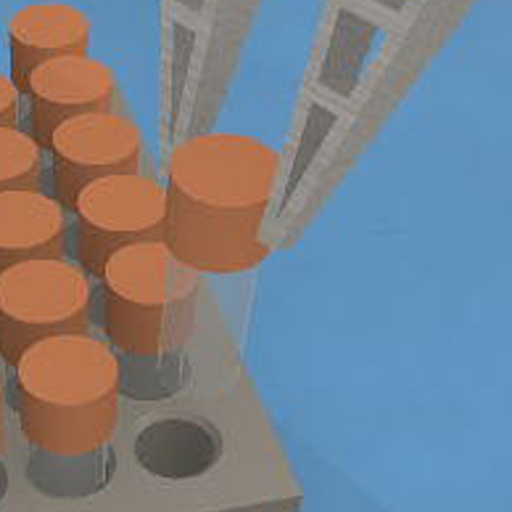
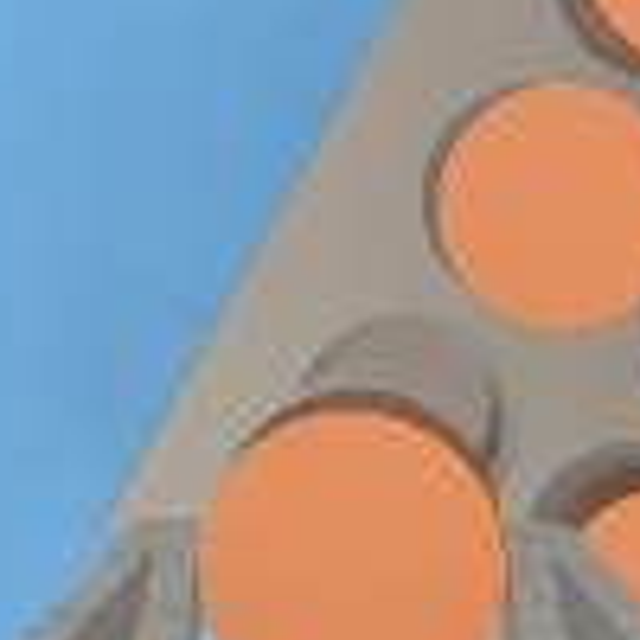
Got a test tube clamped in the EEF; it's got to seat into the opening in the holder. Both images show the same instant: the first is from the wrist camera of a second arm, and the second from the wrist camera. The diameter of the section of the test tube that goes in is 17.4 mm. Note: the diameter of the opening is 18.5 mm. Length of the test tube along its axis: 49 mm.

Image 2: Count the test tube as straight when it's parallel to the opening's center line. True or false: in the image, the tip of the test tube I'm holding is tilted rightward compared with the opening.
True
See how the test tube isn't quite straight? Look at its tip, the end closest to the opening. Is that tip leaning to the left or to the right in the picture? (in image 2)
Right
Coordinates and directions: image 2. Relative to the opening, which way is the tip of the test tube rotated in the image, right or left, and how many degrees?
Right, 1.8 degrees
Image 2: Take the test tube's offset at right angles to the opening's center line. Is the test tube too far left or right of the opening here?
left
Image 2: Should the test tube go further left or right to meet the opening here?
right
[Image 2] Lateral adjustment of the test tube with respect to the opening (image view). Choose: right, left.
Right
